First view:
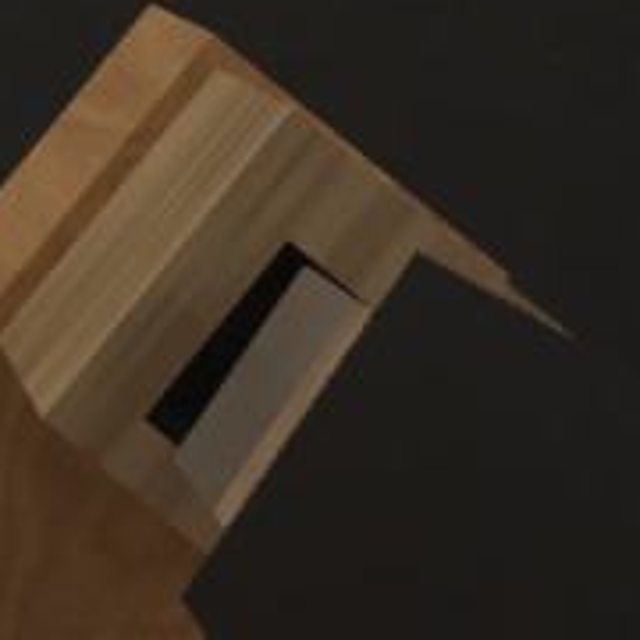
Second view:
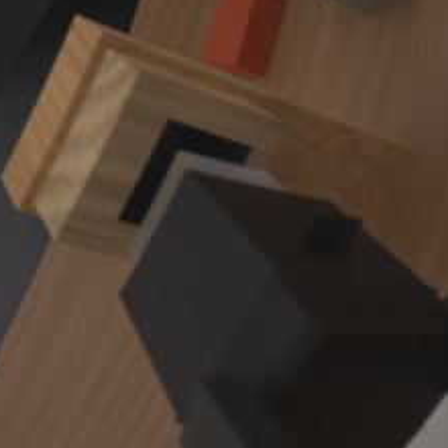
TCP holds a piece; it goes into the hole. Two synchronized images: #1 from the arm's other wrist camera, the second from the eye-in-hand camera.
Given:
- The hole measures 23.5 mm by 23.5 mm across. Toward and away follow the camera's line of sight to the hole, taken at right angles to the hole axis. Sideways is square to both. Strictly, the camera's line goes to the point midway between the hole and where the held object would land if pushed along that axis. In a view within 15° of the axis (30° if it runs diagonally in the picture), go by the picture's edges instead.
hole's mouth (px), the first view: [306, 403]
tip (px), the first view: [332, 430]
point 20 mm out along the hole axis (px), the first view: [430, 526]
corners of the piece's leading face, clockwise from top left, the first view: [301, 269], [490, 407], [364, 594], [176, 452]
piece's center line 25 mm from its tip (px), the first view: [511, 594]
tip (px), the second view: [198, 209]
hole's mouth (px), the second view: [187, 184]
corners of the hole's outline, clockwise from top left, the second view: [168, 117], [253, 146], [202, 242], [115, 220]
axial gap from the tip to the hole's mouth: 0.0079 m
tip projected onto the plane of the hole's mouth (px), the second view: [181, 193]
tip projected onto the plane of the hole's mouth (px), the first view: [290, 388]
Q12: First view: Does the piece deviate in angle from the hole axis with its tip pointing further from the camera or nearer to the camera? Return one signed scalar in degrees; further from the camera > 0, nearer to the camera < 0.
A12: 3
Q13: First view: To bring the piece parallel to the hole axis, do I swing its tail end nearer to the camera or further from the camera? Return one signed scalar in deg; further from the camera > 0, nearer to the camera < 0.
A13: 3
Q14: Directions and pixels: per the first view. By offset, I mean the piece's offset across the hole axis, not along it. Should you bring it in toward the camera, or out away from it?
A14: Out away from it
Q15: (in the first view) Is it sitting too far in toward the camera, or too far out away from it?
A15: Too far in toward the camera
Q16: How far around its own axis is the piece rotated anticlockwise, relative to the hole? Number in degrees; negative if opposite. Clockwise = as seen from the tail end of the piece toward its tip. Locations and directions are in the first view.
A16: 3
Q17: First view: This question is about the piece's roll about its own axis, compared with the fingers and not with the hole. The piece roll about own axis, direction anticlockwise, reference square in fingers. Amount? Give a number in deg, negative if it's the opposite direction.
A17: -18
